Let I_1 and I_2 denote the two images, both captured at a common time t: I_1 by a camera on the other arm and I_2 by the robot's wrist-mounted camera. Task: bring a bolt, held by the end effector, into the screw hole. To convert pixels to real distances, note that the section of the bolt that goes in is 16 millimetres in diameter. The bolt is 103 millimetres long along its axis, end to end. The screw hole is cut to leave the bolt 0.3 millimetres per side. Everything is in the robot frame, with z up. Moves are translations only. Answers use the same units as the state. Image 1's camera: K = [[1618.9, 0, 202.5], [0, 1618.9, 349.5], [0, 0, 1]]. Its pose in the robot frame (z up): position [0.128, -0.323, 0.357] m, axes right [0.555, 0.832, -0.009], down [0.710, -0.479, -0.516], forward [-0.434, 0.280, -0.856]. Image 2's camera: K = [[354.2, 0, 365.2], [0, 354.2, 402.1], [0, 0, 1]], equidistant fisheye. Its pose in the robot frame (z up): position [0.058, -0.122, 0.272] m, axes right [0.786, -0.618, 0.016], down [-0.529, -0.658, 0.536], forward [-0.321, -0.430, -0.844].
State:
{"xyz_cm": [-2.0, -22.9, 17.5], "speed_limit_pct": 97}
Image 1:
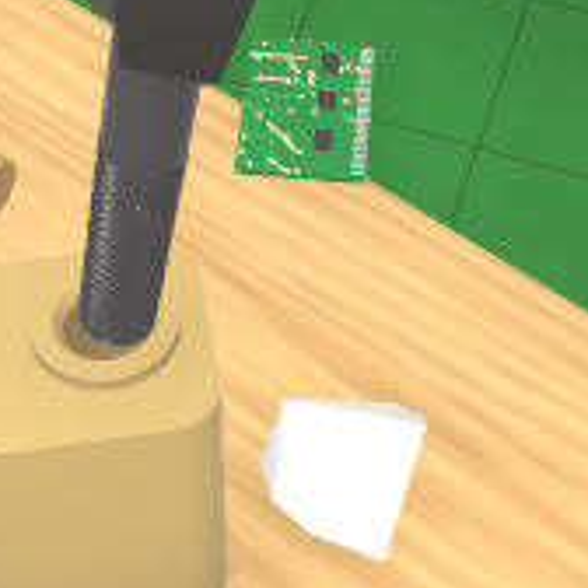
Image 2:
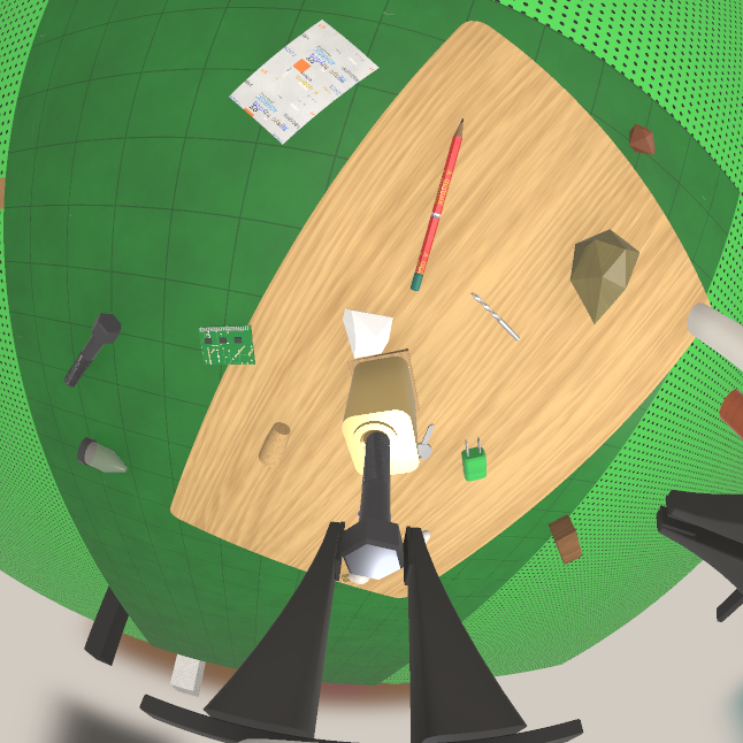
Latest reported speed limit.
97%

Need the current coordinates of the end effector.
[-2.0, -22.9, 17.5]

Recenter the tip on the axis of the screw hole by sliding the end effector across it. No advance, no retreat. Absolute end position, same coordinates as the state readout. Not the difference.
[-2.4, -23.0, 17.5]
